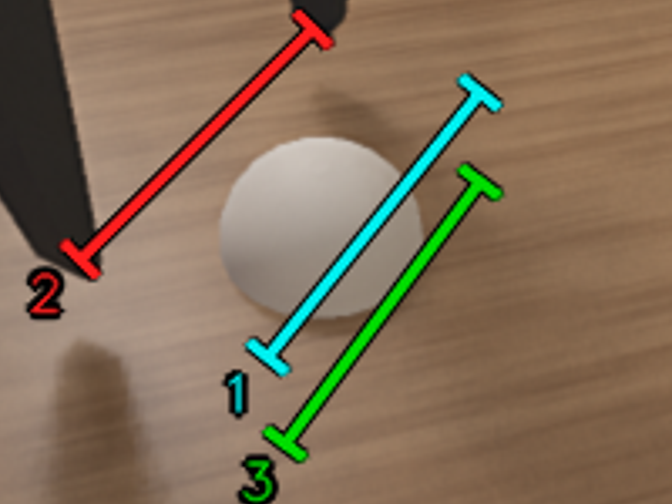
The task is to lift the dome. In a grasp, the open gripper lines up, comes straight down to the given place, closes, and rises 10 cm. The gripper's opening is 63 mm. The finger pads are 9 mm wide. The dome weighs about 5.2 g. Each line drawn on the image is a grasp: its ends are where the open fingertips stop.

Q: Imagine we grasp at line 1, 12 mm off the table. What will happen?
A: It slips out as the fingers close.
